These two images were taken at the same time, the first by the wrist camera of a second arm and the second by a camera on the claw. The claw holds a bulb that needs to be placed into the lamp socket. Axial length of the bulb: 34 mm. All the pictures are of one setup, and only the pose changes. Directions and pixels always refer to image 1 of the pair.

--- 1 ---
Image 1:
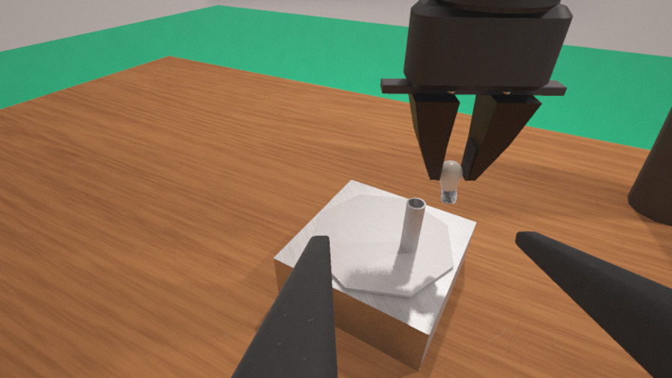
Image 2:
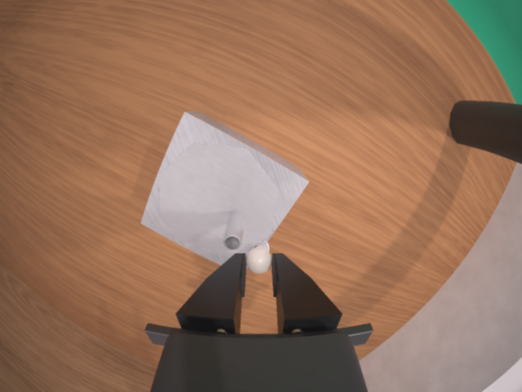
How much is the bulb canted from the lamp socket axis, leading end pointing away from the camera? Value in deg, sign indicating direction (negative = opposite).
-7.0
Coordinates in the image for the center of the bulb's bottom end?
[448, 200]
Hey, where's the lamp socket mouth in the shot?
[416, 203]
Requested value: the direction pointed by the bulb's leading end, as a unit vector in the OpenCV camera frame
[0.11, 0.89, 0.44]

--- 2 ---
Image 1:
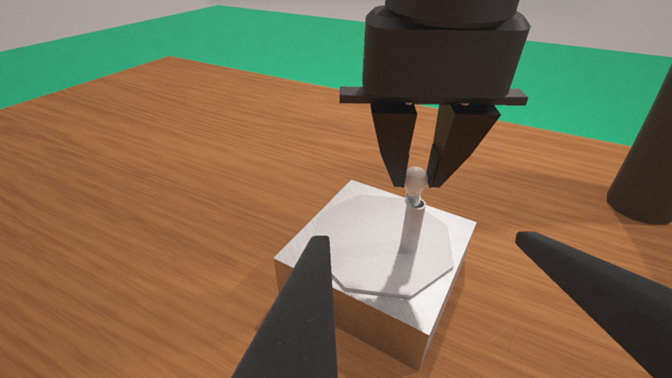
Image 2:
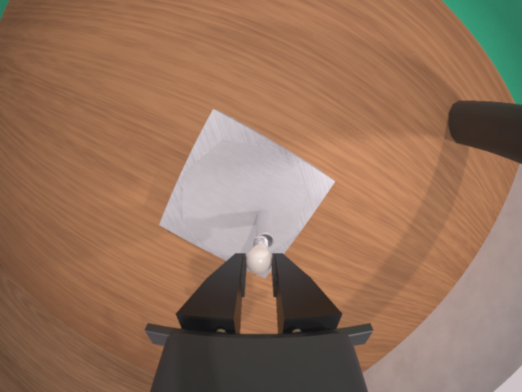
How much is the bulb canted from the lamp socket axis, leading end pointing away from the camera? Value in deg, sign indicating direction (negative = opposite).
6.6
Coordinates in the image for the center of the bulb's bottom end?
[412, 202]
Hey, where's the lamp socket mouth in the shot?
[416, 203]
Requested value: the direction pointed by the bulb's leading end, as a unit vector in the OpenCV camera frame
[0.05, 0.74, 0.67]

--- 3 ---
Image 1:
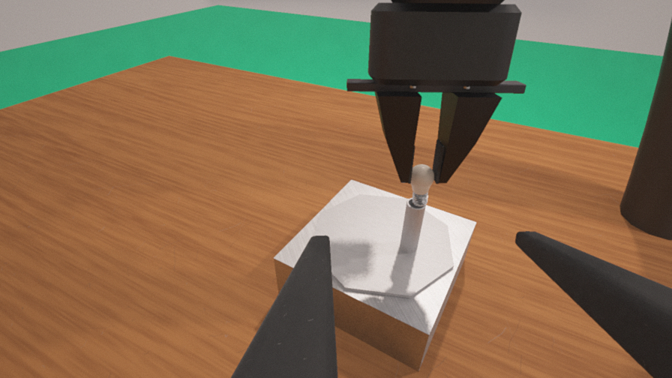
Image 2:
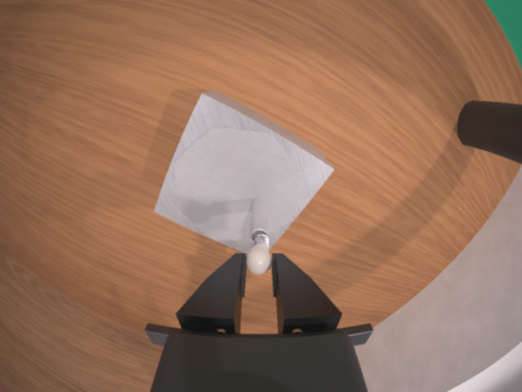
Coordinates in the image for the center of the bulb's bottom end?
[419, 202]
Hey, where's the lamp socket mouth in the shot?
[416, 203]
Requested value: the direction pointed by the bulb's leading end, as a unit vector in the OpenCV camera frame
[0.09, 0.80, 0.59]

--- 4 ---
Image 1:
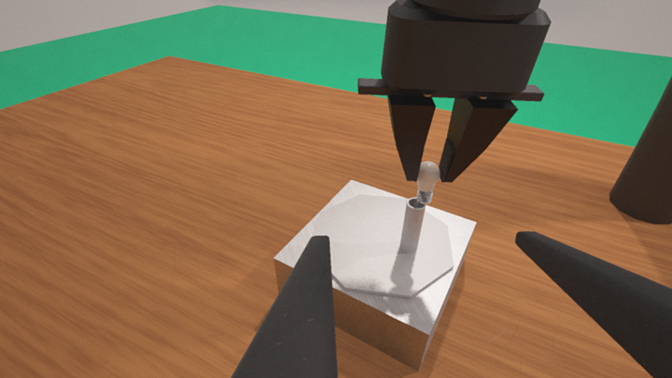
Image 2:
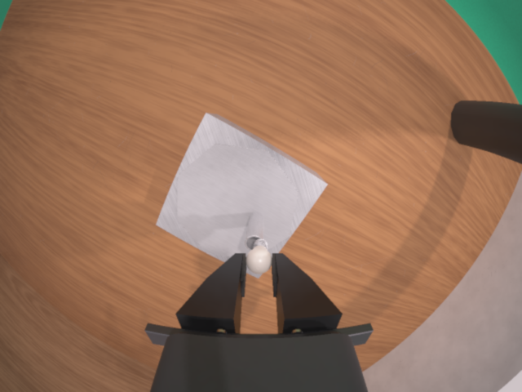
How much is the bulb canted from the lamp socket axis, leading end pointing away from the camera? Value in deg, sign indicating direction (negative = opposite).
-2.5
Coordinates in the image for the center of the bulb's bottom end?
[423, 200]
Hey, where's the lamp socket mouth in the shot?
[416, 203]
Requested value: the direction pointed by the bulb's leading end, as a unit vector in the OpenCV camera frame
[0.03, 0.84, 0.54]

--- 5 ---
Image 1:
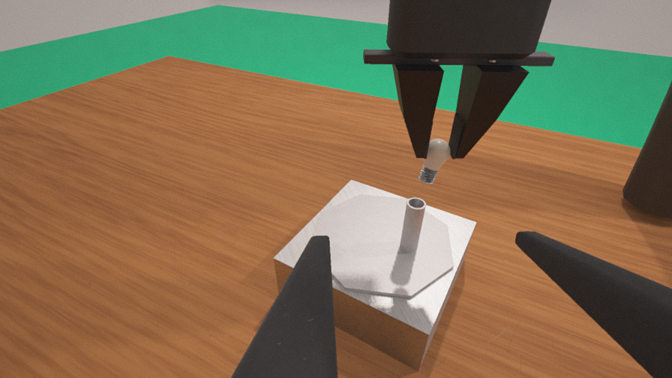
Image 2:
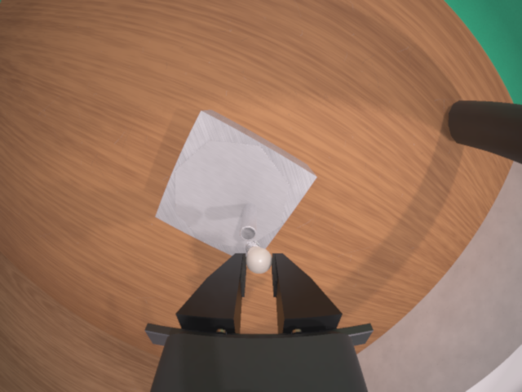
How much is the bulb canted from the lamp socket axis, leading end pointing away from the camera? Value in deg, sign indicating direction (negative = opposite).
-13.5
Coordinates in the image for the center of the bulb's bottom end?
[425, 180]
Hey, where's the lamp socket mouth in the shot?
[416, 203]
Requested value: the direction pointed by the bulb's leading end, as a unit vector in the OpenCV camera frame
[-0.24, 0.87, 0.43]

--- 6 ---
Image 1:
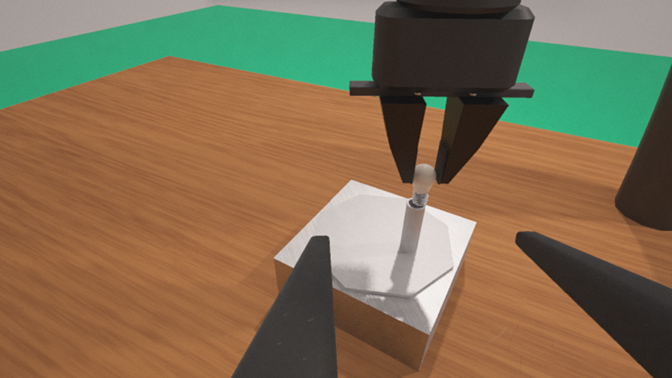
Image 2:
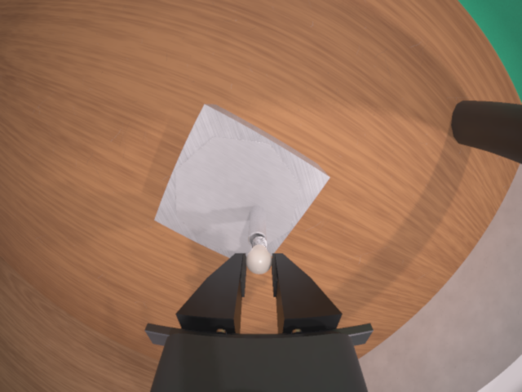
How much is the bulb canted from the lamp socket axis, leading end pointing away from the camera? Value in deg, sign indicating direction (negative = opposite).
0.0
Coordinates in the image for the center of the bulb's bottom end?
[419, 201]
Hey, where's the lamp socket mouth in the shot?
[416, 203]
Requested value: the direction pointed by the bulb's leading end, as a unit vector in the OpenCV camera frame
[0.01, 0.81, 0.58]
